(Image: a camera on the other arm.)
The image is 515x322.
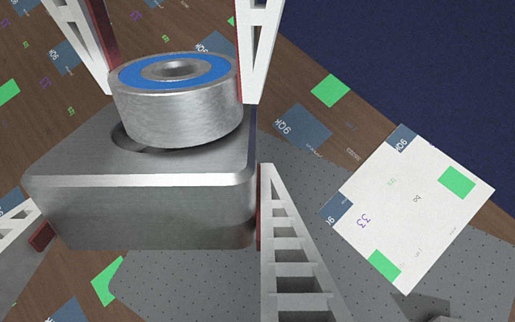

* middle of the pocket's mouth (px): [172, 122]
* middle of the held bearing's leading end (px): [186, 115]
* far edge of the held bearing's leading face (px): [180, 93]
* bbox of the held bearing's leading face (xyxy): [125, 92, 243, 148]
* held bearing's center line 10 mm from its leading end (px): [180, 86]
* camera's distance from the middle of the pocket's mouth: 9.4 cm
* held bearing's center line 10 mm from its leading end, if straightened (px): [180, 85]

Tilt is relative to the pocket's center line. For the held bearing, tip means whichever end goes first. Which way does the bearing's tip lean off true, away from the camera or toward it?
Away

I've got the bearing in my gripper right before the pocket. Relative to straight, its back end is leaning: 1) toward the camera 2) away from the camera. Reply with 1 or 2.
1

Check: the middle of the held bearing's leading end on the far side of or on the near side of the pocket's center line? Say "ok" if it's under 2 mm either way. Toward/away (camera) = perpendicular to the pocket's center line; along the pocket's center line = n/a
near side

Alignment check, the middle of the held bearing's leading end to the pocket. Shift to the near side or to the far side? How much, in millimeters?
2.7 mm to the far side

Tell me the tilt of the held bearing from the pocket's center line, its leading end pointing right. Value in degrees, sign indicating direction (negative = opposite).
+1
